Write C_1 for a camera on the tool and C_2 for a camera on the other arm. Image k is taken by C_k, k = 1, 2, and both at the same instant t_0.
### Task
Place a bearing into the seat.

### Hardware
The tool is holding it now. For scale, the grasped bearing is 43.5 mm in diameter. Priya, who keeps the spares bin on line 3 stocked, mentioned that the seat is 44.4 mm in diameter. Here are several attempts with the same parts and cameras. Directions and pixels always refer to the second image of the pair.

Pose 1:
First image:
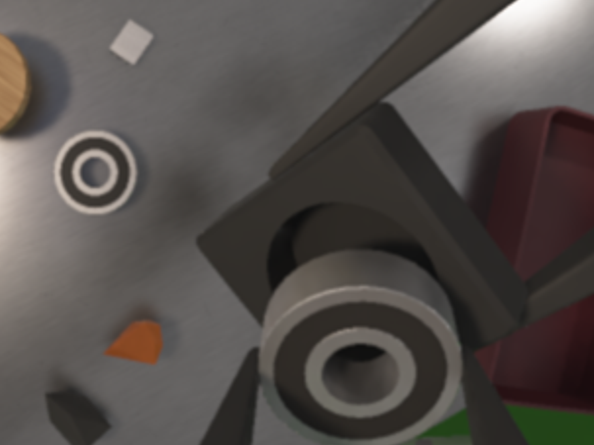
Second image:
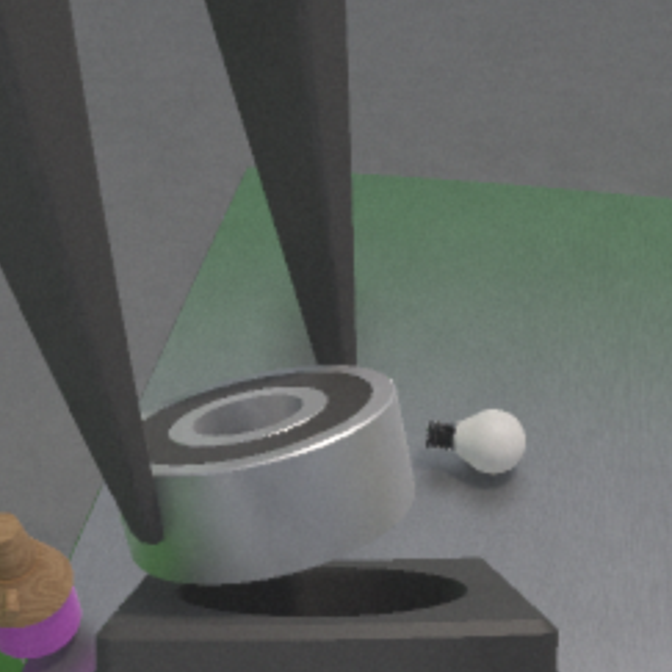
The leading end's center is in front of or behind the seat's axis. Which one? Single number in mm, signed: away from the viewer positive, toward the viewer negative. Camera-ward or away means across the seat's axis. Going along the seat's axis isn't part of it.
-1.6
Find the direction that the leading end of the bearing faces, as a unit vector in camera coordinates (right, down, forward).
[0.21, 0.93, 0.29]

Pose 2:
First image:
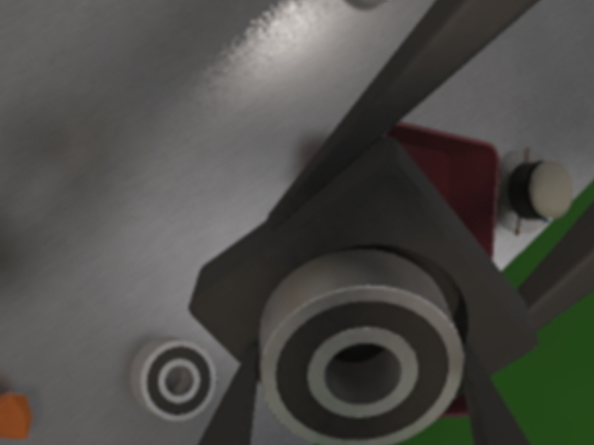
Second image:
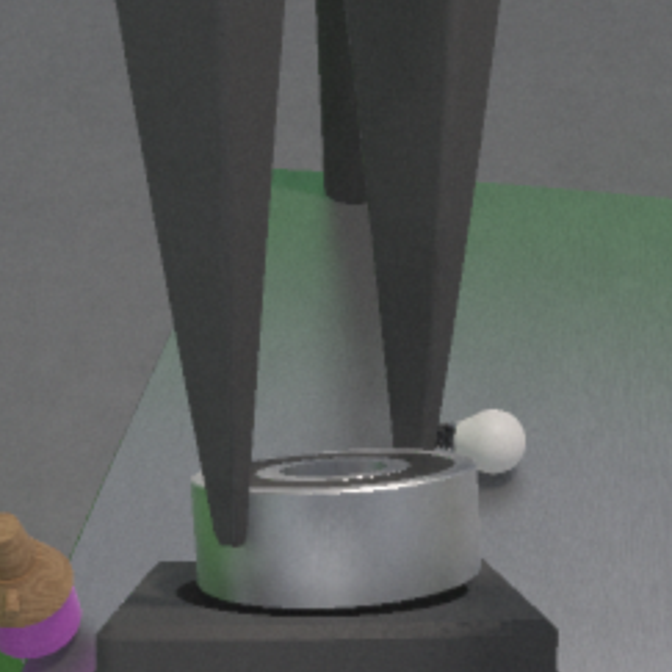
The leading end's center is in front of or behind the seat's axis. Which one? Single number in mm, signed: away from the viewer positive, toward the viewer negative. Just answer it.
3.2
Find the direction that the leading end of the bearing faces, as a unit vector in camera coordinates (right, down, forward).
[0.06, 1.00, 0.08]

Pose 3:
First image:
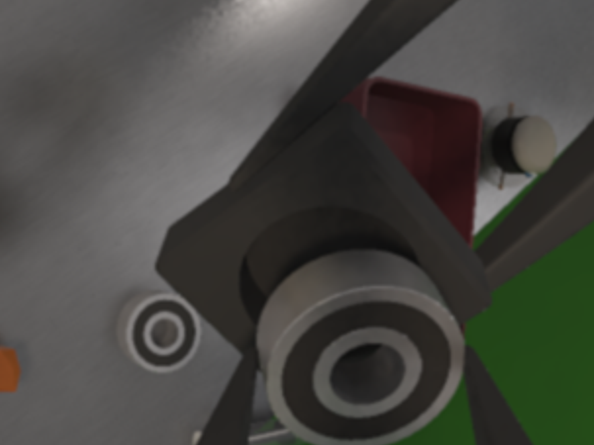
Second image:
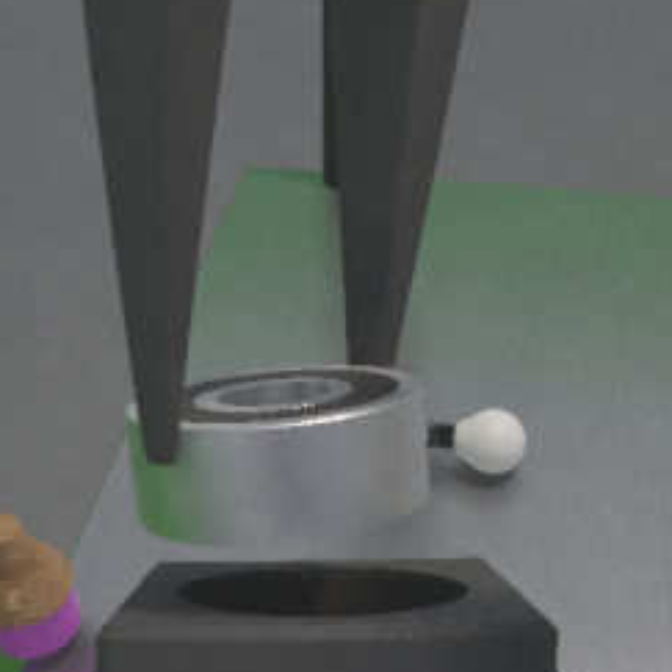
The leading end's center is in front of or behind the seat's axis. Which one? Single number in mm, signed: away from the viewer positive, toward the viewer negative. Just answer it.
-1.9
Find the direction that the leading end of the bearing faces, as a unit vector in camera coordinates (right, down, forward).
[0.09, 0.98, 0.20]

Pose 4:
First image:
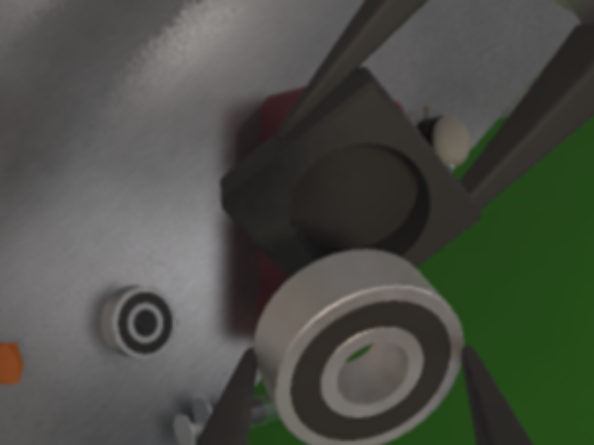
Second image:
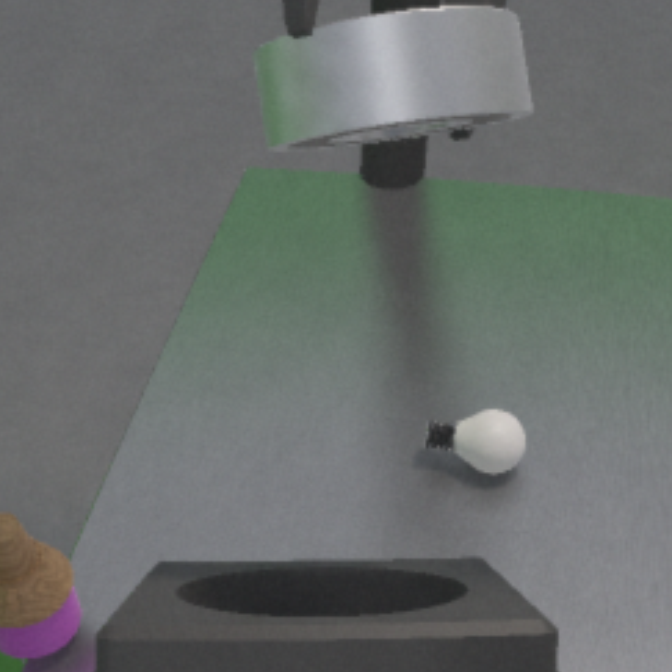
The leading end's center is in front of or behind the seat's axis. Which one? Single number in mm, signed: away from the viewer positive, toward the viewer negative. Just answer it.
11.3
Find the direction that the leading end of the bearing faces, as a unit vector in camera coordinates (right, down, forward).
[0.15, 0.98, 0.15]
